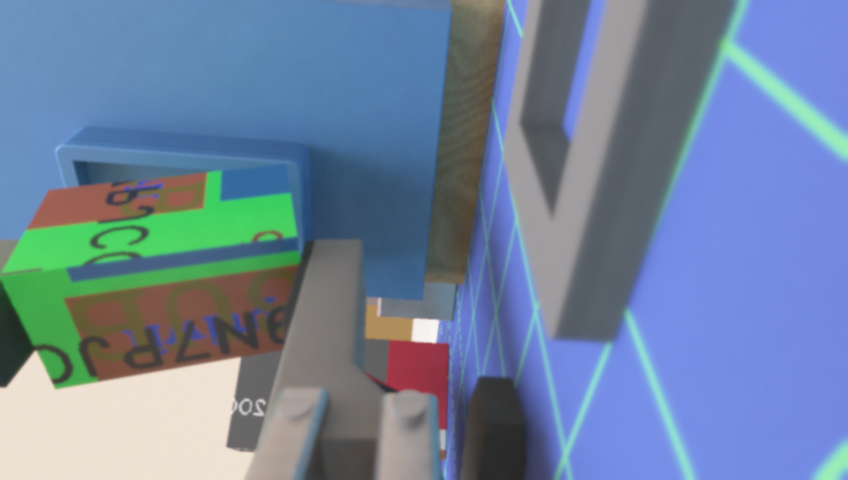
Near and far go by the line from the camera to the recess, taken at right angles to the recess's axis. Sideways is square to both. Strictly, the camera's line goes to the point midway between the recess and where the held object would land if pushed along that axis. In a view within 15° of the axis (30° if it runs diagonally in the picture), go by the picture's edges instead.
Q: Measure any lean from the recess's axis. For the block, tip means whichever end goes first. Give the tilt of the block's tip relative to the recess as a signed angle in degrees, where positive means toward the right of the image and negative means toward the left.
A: -12°

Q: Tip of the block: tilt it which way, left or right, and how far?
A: 12° to the right

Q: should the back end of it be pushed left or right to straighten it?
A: left

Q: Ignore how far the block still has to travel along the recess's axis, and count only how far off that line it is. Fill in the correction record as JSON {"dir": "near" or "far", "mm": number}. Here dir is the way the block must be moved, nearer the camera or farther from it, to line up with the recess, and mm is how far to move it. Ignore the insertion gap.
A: {"dir": "far", "mm": 7.6}

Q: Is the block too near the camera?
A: Yes

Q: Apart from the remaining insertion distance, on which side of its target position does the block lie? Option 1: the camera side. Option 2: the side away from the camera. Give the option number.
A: 1

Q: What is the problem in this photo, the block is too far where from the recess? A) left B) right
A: B

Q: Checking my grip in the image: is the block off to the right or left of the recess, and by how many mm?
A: Right, 0.7 mm

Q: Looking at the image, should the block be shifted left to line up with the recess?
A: Yes

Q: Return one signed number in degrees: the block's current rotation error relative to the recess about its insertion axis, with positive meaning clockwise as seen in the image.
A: -5
